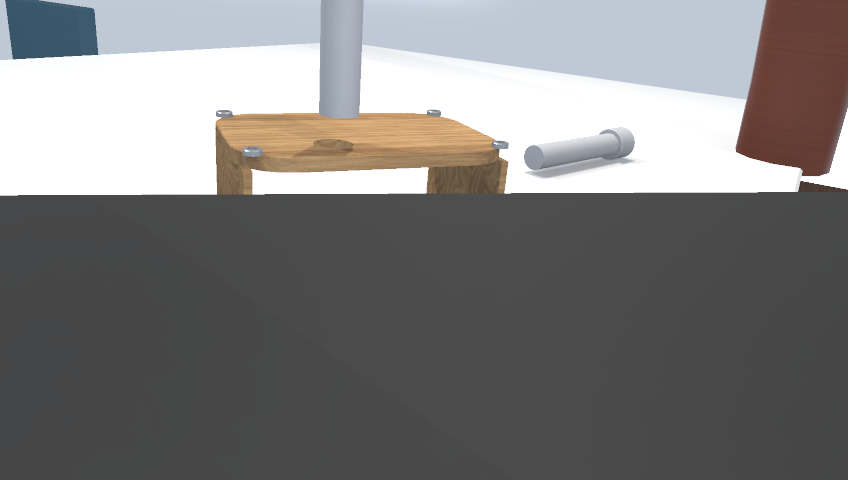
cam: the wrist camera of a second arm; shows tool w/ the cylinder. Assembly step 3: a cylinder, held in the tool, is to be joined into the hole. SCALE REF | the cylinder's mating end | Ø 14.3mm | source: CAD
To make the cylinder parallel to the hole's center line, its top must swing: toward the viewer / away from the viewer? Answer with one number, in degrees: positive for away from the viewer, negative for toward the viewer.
1
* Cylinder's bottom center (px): [339, 114]
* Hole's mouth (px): [333, 143]
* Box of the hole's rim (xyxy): [313, 139, 353, 148]
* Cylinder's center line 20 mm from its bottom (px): [340, 56]
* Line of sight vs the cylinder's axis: 78 deg
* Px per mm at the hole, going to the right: 2.8
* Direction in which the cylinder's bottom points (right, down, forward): [-0.07, 0.93, 0.36]
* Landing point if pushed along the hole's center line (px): [338, 144]
